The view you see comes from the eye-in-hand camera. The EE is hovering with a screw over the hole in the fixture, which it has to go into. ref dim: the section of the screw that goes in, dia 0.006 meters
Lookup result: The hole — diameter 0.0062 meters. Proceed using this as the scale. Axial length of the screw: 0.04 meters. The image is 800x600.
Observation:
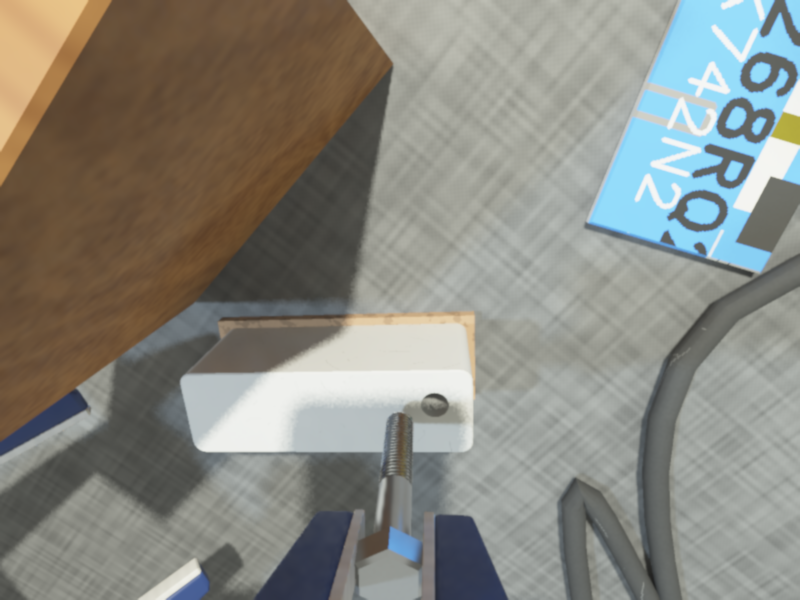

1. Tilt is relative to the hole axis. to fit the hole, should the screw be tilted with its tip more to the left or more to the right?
right

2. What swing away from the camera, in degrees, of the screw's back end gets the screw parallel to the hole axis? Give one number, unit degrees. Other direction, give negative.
1

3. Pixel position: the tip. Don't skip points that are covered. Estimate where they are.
(399, 423)

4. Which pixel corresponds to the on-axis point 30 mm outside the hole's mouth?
(432, 503)

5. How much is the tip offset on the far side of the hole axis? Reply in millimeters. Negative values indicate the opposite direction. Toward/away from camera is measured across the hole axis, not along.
2

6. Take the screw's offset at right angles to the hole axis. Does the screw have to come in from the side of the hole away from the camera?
Yes

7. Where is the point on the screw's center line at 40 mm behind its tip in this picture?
(388, 583)

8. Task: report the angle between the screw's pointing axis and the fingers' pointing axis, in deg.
12°

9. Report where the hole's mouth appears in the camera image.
(434, 405)

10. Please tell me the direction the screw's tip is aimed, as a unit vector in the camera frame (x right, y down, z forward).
[0.04, -0.31, 0.95]

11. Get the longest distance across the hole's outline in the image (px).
28 px

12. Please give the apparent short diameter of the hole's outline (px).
24 px

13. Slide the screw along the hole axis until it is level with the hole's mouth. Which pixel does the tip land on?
(401, 411)

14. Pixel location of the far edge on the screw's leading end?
(399, 434)
